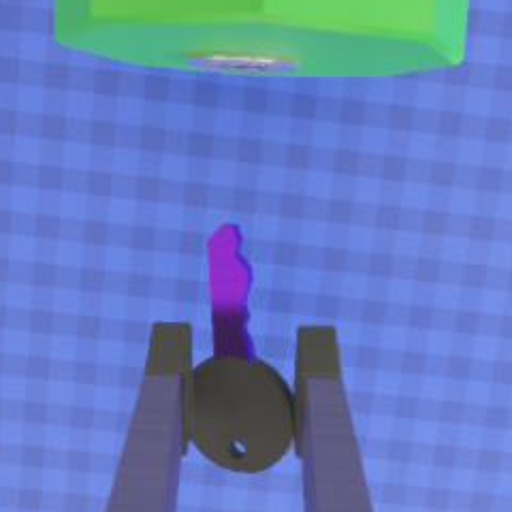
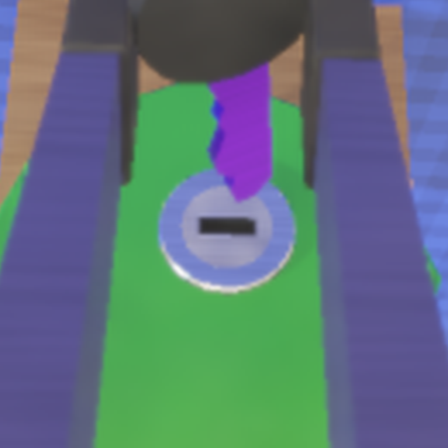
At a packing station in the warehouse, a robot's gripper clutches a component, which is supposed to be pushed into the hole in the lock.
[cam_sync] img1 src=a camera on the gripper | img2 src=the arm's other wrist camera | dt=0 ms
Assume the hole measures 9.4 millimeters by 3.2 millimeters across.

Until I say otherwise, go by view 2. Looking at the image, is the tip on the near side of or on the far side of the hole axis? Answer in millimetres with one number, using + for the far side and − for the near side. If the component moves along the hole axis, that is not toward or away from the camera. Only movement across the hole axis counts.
-10
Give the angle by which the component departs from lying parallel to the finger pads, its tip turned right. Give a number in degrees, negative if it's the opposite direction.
4
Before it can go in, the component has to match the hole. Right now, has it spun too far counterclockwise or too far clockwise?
counterclockwise
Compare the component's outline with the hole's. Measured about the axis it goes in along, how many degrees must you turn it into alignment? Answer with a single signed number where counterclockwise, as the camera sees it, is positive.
-25 degrees
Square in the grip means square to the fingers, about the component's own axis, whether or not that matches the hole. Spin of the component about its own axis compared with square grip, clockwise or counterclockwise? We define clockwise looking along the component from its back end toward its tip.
counterclockwise
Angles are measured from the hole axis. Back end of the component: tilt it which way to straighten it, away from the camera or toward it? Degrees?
Toward the camera, 9°
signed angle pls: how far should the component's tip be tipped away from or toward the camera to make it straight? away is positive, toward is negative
+9°
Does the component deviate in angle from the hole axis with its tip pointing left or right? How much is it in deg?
right, 5°
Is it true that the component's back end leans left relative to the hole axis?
yes
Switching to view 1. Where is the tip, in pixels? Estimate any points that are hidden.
(229, 224)
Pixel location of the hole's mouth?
(242, 67)
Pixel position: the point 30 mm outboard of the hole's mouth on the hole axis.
(236, 223)
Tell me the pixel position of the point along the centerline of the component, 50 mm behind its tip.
(240, 459)
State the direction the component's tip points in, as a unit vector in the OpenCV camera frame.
[-0.03, -0.93, -0.37]
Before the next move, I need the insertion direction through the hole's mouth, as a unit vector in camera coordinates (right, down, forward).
[0.05, -0.97, -0.22]
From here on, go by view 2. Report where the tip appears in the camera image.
(241, 193)
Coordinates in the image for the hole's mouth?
(227, 226)
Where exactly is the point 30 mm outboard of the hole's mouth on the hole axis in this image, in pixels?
(234, 131)
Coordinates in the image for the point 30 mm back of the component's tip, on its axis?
(233, 48)
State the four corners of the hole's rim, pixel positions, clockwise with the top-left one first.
(198, 216), (256, 218), (256, 236), (197, 234)
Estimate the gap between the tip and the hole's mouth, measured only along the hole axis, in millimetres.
30 mm
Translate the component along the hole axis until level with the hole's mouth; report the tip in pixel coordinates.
(233, 282)
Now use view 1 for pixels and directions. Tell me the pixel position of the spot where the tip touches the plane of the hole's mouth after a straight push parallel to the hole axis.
(235, 60)
